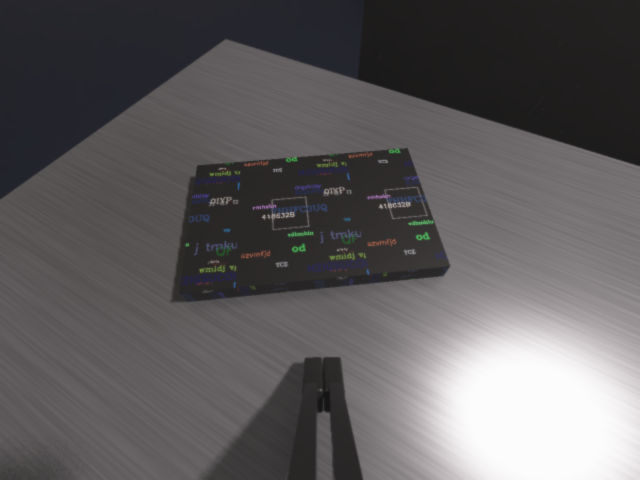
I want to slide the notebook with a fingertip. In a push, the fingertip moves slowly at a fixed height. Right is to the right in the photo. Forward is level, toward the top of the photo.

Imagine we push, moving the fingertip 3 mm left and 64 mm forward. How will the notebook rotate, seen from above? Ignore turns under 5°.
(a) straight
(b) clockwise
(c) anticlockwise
a

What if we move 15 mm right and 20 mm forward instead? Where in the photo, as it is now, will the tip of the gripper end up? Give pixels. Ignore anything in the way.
[353, 323]
